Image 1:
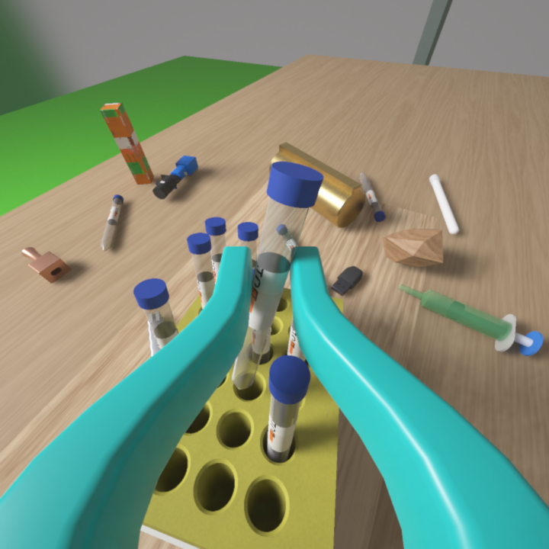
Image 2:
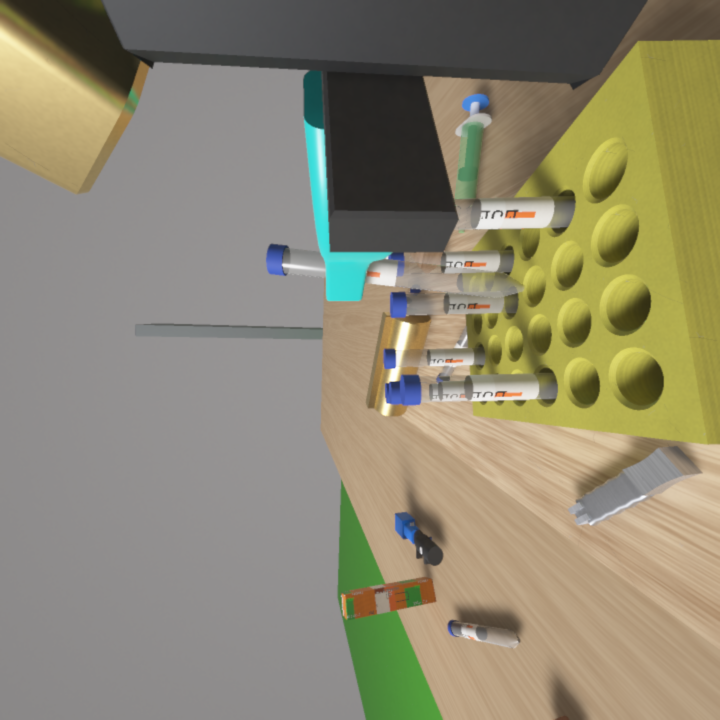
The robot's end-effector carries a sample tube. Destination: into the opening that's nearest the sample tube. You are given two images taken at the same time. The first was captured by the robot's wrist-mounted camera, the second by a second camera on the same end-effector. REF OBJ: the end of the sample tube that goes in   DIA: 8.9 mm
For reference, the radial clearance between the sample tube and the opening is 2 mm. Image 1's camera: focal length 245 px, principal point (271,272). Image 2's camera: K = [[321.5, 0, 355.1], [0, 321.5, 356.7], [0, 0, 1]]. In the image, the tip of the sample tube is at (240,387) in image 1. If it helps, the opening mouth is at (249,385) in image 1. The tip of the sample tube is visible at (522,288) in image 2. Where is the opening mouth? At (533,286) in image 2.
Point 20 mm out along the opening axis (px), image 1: (248,360)
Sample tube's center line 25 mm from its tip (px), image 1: (249,353)
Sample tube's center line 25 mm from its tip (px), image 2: (450,279)
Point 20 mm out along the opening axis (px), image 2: (479,288)
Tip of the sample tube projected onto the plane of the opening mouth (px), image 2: (542,287)
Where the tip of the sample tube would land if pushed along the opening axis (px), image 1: (241,394)
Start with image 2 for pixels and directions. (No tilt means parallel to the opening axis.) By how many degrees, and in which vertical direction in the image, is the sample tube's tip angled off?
8° down
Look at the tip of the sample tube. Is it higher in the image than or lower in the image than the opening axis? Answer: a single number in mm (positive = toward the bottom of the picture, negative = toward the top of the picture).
0
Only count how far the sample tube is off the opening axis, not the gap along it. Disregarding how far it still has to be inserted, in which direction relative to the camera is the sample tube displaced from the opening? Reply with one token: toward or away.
toward
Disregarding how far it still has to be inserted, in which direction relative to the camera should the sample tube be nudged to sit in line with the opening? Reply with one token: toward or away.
away
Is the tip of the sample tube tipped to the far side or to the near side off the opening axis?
Near side
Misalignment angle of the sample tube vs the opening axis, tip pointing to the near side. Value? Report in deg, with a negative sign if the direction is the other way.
6
